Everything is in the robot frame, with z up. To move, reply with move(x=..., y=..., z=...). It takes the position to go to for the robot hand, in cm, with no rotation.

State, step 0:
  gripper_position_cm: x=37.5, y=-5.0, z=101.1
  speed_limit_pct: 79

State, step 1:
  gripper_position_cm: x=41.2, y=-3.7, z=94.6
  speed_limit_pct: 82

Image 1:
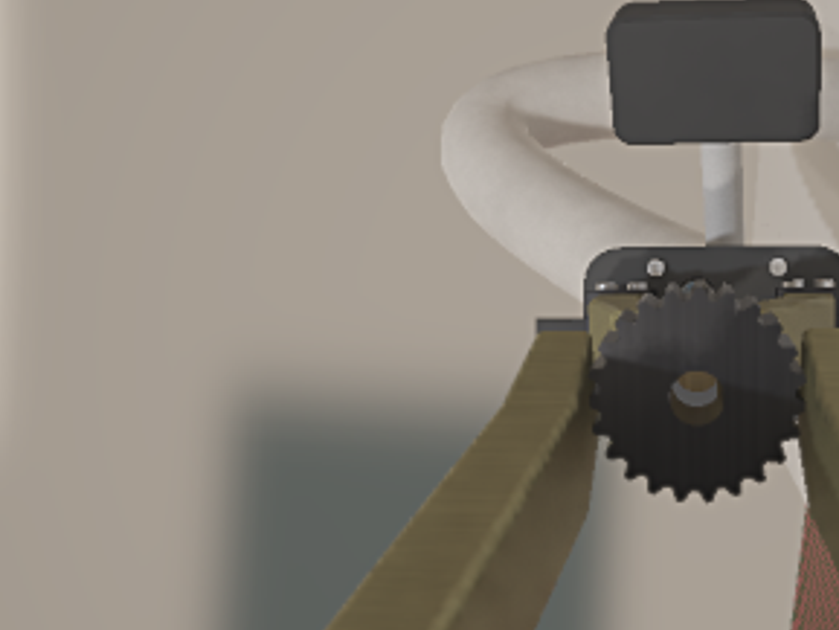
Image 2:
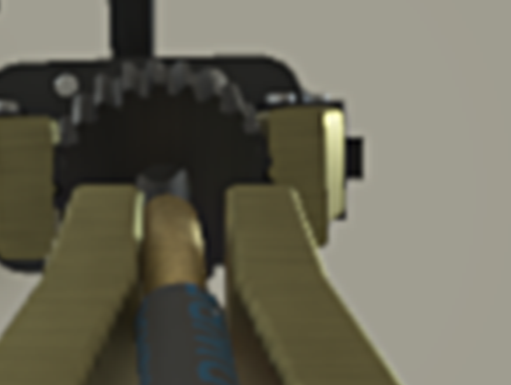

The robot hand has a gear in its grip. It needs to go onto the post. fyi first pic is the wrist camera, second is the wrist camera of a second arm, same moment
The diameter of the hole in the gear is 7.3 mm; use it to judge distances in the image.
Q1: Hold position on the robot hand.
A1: move(x=41.2, y=-3.7, z=94.6)

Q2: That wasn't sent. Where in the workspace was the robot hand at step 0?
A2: x=37.5, y=-5.0, z=101.1
